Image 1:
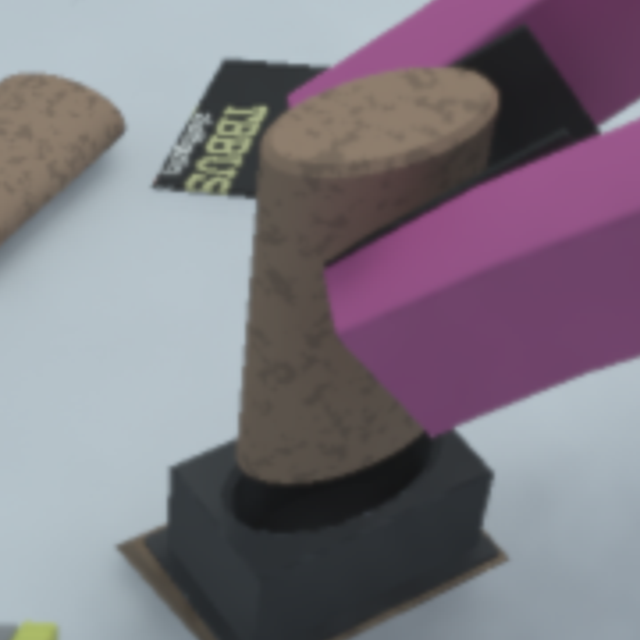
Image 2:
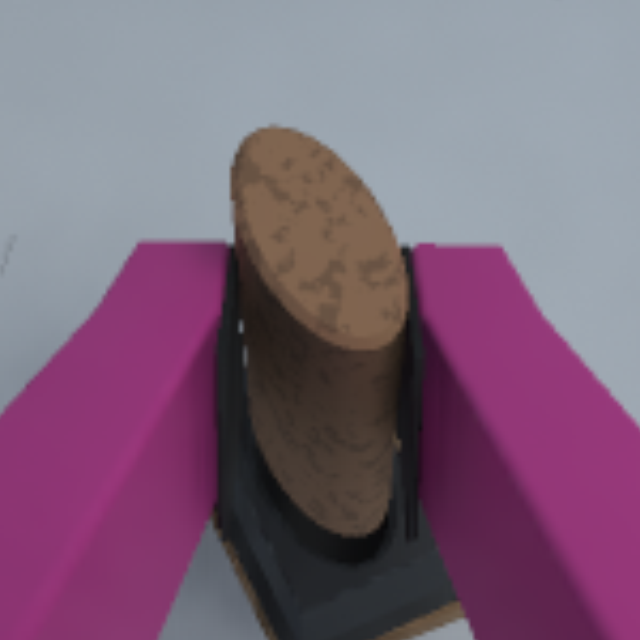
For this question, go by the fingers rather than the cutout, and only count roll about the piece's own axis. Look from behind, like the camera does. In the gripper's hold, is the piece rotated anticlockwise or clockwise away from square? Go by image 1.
It's rotated anticlockwise by 26 degrees.

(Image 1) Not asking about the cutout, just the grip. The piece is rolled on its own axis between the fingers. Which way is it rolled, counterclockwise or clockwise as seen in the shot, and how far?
Counterclockwise, 26°

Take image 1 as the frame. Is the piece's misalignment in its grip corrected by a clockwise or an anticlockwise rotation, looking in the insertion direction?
Clockwise
